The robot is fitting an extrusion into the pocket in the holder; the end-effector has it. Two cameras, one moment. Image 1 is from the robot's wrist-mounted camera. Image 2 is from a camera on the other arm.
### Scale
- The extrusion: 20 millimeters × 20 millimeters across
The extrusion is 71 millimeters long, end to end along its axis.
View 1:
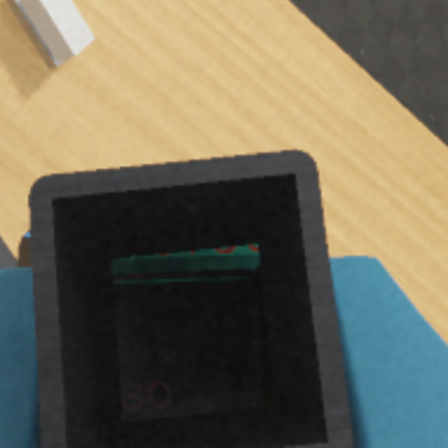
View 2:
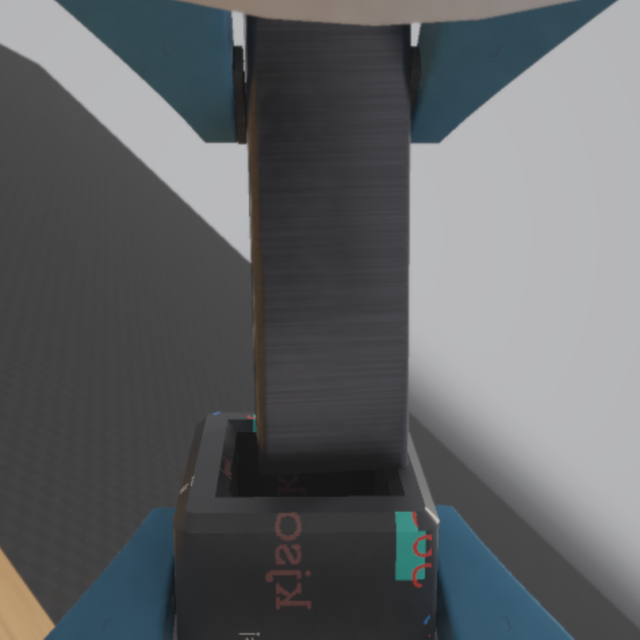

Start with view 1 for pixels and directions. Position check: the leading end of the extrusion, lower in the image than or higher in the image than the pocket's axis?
higher

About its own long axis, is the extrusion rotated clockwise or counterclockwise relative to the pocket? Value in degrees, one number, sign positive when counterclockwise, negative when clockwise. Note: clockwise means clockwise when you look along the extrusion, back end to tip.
4

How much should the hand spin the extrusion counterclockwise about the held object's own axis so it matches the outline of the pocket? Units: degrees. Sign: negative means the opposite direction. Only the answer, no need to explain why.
-4

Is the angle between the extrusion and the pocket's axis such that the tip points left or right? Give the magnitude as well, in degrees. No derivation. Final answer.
1° right

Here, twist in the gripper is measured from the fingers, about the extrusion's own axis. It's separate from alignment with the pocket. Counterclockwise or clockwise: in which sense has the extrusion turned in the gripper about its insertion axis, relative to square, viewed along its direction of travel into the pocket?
Counterclockwise

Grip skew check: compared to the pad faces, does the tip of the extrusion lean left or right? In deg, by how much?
1° right
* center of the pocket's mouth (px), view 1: (167, 371)
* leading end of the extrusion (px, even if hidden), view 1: (191, 331)
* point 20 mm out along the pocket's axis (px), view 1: (166, 373)
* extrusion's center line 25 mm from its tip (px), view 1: (190, 327)
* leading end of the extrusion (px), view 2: (326, 439)
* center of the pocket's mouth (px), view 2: (307, 453)
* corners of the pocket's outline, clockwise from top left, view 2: (236, 423), (374, 422), (392, 490), (227, 491)
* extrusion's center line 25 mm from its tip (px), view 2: (324, 270)
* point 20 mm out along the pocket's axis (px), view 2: (307, 315)
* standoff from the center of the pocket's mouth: 0.3 mm
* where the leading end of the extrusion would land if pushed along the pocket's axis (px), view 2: (326, 441)
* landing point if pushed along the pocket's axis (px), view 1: (191, 331)

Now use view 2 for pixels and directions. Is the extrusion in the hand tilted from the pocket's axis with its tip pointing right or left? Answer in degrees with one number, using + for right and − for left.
1

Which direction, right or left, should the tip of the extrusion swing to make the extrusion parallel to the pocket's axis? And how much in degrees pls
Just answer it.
1° left
